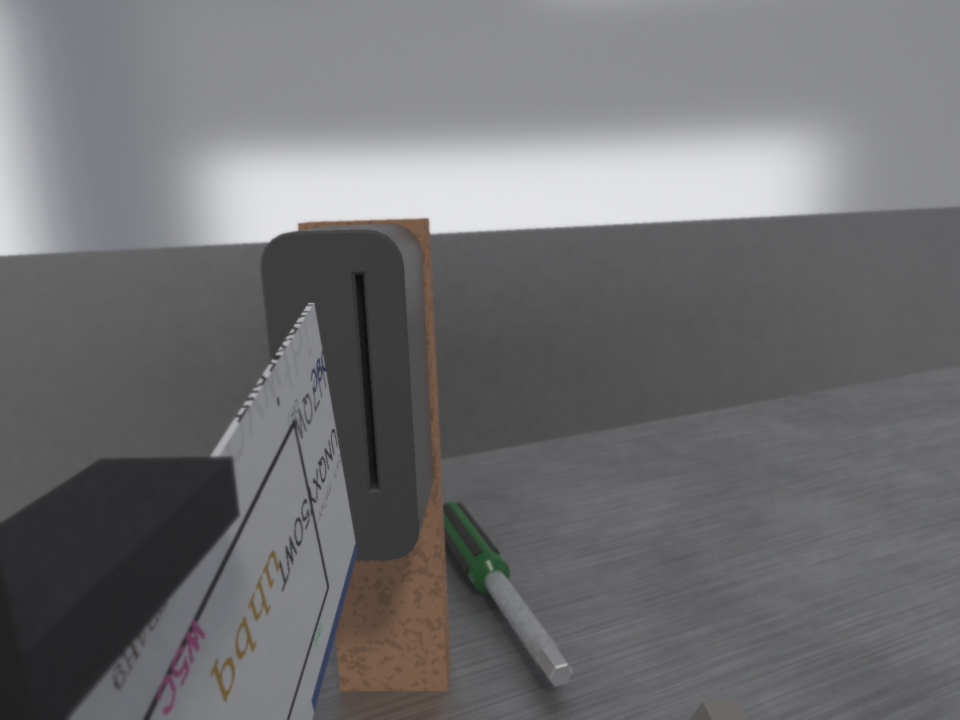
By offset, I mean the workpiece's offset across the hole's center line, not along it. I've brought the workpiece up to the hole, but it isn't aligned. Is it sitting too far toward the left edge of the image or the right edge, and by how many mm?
The right edge, 4 mm
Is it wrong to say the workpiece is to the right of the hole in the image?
No
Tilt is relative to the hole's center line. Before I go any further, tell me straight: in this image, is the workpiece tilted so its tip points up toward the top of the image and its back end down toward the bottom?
Yes
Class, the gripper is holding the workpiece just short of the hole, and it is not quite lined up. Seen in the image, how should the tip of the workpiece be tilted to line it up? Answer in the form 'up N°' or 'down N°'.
down 15.2°
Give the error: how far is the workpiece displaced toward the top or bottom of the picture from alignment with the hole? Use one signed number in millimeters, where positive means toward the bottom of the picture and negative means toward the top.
-3 mm
